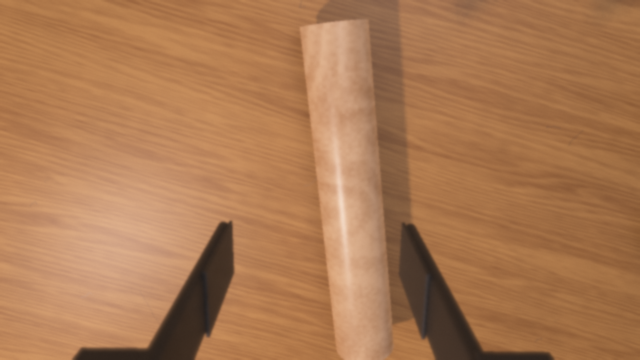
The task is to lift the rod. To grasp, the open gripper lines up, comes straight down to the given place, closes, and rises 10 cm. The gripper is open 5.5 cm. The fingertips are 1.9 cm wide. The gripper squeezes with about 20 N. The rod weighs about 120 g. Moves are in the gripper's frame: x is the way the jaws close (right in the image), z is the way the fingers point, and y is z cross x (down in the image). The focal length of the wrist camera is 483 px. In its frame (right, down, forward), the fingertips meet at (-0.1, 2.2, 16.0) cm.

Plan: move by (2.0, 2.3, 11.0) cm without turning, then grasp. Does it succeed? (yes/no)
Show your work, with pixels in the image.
Open fingertips: (303, 208) and (401, 209)
Their height above the table: 3.0 cm
Way in: clear.
The fingers overlap it by 0.7 cm from their tips.
They meet a corner or a slope.
That's too steep for friction to hold.
Answer: no
